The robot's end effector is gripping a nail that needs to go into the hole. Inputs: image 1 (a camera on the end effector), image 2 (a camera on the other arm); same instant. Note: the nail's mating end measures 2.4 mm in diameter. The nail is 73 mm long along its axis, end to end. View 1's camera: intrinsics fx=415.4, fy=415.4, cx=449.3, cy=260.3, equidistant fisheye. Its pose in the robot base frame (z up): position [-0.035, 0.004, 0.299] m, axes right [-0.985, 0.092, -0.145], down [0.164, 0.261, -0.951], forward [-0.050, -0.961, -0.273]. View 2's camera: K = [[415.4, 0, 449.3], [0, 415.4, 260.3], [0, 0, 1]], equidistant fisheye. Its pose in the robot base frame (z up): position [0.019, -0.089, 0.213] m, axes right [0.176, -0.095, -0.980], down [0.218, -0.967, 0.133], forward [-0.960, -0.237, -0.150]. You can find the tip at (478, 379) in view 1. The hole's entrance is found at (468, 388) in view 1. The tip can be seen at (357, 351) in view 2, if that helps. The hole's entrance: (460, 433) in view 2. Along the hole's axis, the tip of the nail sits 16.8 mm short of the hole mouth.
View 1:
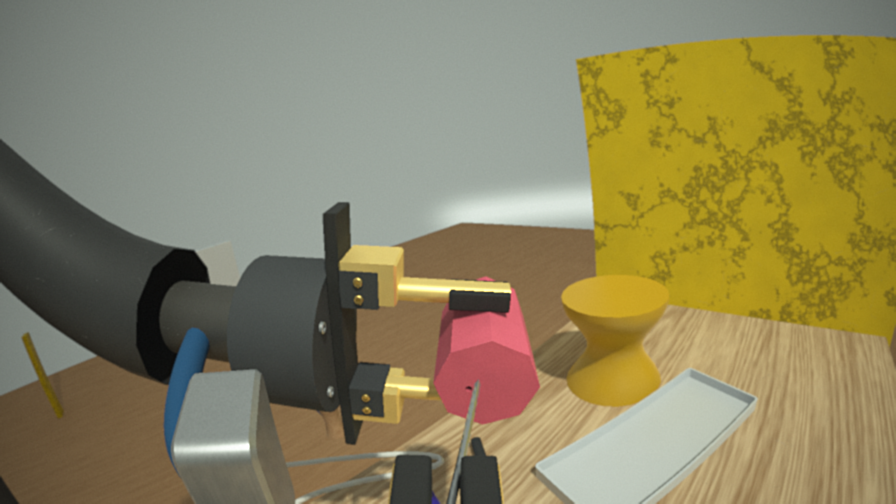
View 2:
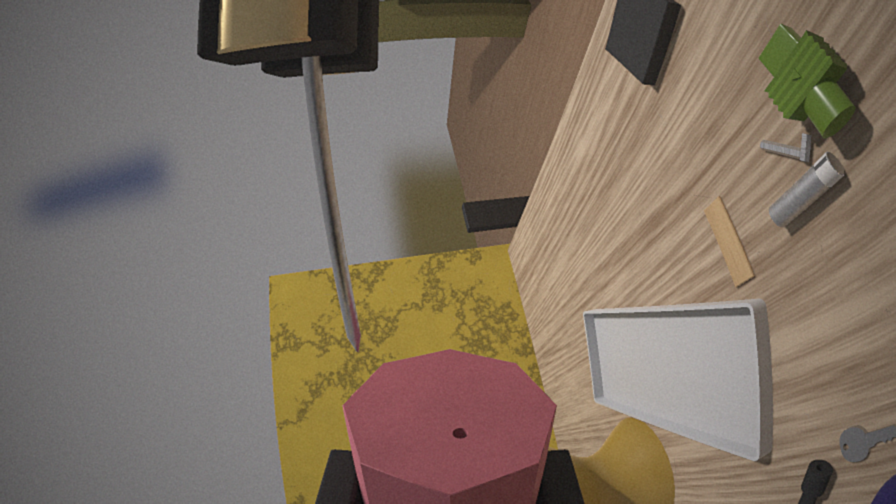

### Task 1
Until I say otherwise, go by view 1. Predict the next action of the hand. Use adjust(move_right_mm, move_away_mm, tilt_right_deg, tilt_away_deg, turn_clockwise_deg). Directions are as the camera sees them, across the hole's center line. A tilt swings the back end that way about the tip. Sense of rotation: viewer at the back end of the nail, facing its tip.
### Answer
adjust(-3.7, 17.3, 8, 3, 0)

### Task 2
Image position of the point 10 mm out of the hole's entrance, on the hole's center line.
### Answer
(468, 404)

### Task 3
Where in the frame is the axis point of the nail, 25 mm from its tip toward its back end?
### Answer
(468, 425)

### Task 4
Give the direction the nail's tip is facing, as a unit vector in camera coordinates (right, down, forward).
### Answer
[0.17, -0.30, 0.94]

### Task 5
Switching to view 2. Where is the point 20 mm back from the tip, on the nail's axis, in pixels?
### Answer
(336, 246)

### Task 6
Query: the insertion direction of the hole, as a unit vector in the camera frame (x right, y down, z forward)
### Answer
[0.00, 0.93, 0.36]

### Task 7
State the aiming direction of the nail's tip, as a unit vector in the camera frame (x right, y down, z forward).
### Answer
[0.04, 0.87, 0.49]

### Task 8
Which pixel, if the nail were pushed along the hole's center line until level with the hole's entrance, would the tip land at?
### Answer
(367, 422)

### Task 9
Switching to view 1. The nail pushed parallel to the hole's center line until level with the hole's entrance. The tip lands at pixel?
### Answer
(477, 353)

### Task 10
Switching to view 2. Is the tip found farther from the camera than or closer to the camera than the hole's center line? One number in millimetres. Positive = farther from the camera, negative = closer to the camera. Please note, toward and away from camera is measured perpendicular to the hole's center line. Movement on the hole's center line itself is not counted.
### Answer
4

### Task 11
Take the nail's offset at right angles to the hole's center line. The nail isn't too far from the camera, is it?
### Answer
Yes, it is.

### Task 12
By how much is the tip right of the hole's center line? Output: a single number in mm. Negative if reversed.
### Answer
-17
